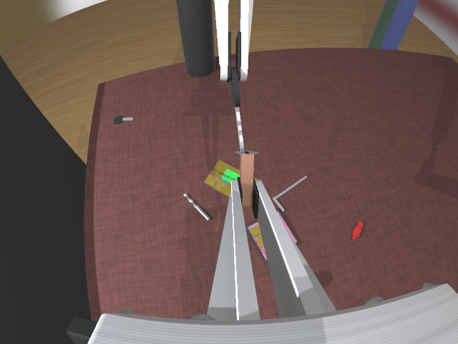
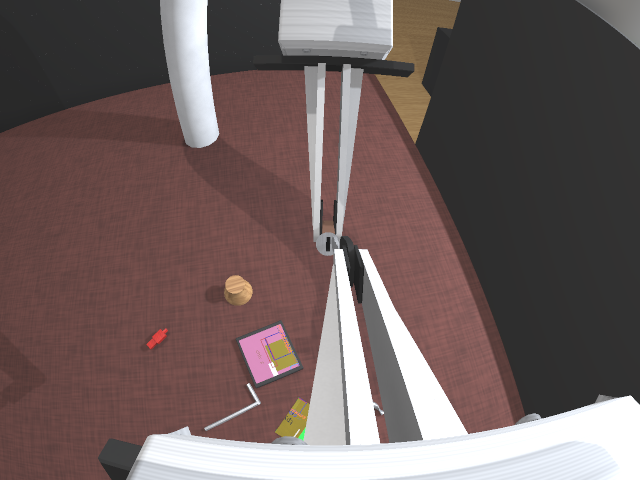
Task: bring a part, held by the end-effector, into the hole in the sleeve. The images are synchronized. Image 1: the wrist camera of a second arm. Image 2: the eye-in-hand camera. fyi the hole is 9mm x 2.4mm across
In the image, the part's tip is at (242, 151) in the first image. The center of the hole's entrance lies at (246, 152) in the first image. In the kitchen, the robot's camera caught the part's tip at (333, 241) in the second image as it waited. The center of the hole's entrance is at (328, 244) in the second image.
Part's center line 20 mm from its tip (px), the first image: (238, 118)
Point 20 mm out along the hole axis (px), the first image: (247, 119)
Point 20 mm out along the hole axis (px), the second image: (328, 255)
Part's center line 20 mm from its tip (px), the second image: (339, 251)
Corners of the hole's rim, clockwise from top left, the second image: (326, 236), (330, 236), (329, 251), (325, 251)
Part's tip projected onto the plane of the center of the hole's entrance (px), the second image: (333, 241)
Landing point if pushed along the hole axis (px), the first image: (242, 152)
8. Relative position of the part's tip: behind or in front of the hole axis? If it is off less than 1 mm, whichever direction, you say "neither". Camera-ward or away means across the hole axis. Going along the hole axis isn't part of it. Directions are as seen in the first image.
In front
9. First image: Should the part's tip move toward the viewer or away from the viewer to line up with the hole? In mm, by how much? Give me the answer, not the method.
2.1 mm away
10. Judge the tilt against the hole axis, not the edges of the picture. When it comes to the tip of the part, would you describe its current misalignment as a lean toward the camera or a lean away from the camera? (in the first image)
Away
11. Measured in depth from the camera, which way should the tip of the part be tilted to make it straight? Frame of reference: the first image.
Toward the camera
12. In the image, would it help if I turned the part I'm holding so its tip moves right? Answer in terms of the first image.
No
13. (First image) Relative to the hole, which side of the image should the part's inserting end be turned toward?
Left
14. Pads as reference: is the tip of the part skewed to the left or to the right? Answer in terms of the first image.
Right
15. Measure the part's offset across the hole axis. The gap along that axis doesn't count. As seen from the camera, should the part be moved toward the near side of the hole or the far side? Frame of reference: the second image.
far
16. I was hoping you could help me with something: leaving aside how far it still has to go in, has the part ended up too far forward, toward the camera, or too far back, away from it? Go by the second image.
forward
